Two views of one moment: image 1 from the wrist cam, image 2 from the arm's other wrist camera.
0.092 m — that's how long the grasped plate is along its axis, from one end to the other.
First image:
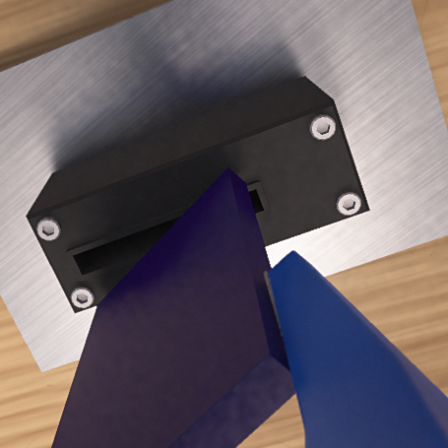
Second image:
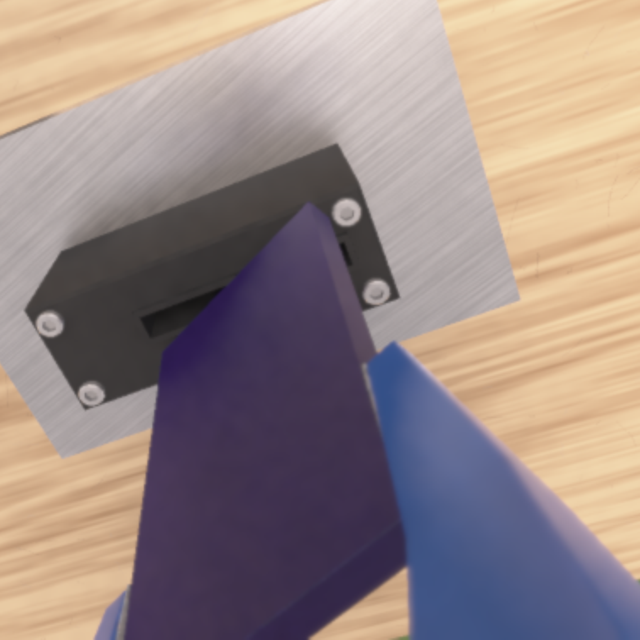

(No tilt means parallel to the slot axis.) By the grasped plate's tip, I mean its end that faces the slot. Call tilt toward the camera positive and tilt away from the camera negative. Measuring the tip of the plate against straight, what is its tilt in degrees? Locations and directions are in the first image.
-3°
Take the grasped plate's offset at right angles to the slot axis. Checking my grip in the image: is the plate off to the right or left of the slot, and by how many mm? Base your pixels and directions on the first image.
Right, 1 mm
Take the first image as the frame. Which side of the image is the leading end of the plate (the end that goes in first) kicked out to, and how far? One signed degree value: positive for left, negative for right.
-2°
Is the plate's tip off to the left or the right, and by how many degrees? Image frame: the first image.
The right, 2°
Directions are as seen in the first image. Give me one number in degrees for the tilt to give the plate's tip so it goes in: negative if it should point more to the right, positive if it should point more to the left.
+2°
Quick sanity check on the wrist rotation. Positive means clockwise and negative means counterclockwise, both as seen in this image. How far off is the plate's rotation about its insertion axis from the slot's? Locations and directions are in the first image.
-27°
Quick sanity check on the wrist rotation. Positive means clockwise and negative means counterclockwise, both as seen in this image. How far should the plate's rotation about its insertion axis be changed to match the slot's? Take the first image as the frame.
27°
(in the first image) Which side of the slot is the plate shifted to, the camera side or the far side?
The far side, 3 mm.
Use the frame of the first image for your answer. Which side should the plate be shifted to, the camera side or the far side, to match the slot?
The camera side, 3 mm.
